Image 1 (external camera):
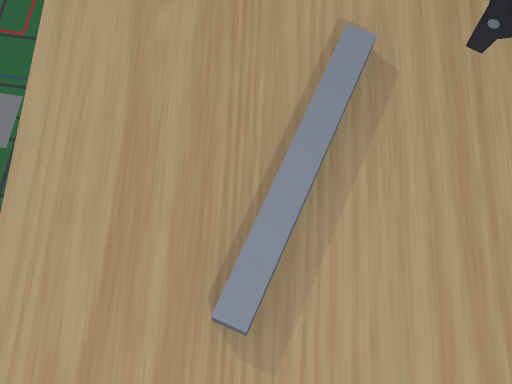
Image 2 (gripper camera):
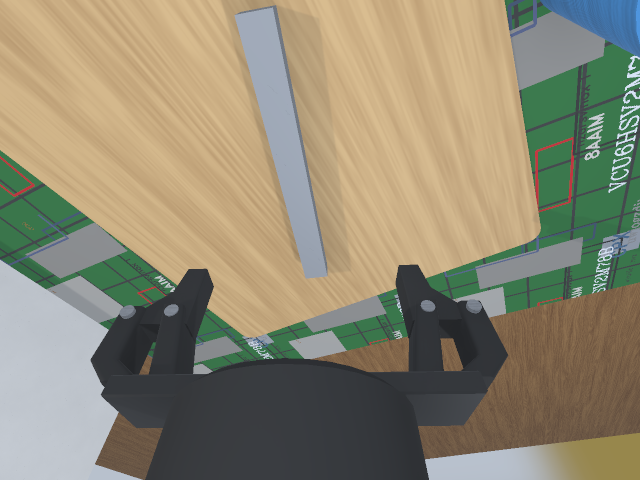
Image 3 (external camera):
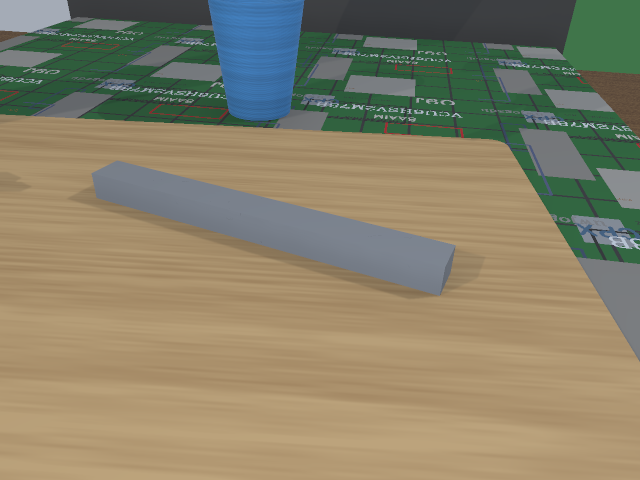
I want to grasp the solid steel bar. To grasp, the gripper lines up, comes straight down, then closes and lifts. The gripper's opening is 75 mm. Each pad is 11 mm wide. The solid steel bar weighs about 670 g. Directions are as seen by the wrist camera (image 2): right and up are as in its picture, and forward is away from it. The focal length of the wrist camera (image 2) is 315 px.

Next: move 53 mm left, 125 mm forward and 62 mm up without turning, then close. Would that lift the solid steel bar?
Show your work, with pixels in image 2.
Open fingertips: (198, 182) and (291, 179)
Their height above the table: 13 mm
Way in: a finger hits the solid steel bar at (291, 187).
Answer: No

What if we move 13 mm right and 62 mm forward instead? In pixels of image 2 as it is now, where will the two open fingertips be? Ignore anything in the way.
(267, 265) and (392, 263)

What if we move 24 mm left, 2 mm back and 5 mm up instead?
(149, 267) and (337, 263)
